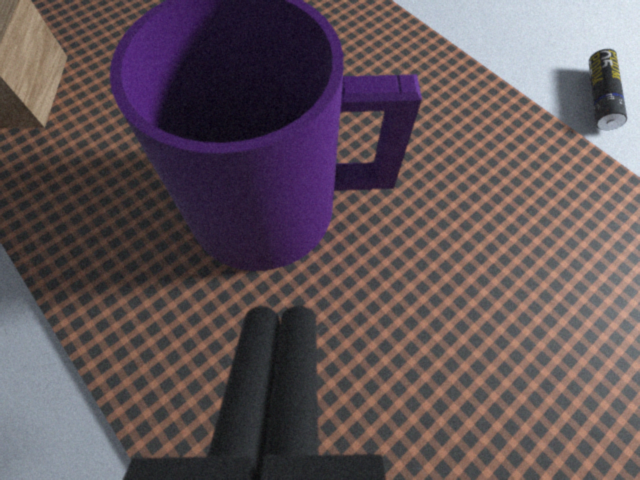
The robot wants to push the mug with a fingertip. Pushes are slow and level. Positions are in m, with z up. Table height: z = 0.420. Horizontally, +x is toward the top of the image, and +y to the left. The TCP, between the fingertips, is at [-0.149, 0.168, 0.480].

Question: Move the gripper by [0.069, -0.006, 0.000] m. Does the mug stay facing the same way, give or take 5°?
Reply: No.

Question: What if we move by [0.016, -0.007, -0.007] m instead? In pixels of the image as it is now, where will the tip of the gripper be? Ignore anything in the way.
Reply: [304, 284]

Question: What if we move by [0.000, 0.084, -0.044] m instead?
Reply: [74, 353]
